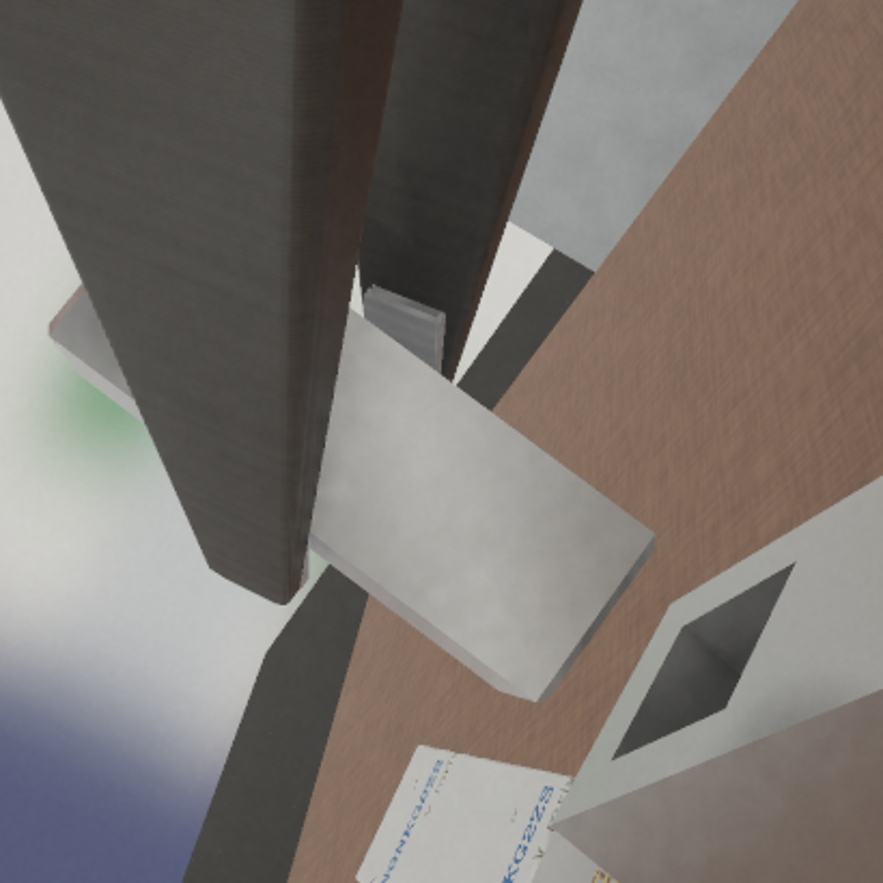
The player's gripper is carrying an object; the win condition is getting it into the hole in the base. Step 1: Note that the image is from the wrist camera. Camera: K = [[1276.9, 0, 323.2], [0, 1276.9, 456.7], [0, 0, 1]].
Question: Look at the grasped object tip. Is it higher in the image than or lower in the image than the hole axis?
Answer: lower

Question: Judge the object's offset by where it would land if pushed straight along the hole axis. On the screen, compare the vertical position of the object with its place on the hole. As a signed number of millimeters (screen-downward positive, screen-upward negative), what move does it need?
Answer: -5.3 mm

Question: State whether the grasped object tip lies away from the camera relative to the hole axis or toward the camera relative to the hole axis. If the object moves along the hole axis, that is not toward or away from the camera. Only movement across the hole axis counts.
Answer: toward
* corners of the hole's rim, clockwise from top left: (682, 626), (796, 561), (725, 708), (610, 761)
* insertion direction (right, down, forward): [0.77, 0.64, -0.02]
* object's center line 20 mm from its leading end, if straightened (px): (444, 512)
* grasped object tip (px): (579, 623)

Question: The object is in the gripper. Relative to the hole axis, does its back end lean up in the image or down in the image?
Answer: down

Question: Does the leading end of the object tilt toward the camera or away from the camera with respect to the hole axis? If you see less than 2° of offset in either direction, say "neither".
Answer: neither

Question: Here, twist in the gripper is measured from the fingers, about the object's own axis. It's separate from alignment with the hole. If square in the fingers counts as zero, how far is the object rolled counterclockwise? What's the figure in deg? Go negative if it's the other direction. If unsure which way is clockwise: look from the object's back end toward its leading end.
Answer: -27
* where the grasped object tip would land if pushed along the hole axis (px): (674, 701)

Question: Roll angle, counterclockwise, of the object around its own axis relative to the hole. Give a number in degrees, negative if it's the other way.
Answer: -27
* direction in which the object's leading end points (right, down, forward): [0.80, 0.60, -0.04]
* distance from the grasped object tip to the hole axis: 5.5 mm
